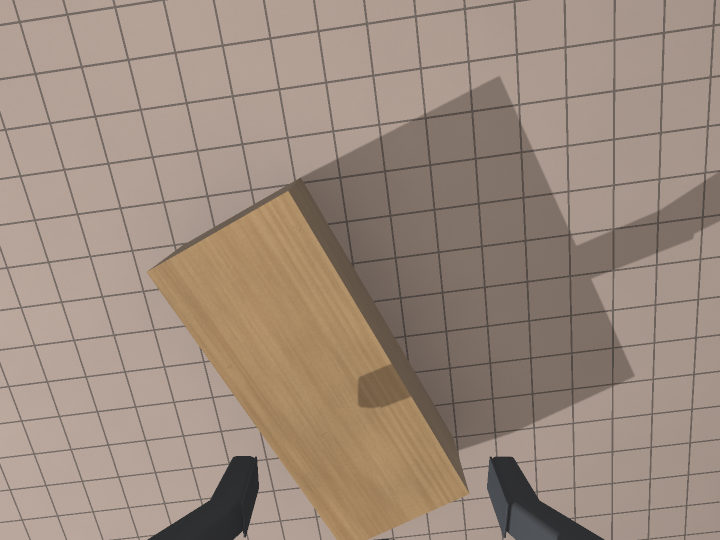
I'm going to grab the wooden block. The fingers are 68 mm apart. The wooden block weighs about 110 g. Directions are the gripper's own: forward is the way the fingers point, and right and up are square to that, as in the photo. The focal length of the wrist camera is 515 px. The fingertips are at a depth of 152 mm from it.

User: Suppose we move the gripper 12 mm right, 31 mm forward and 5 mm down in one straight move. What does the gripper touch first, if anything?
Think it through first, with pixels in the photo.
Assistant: Path of the gripper's tip: (373, 472) to (404, 425)
Height above the table: 50 mm to 19 mm
After 21 mm, a finger hits the wooden block at (291, 456).
Answer: The wooden block
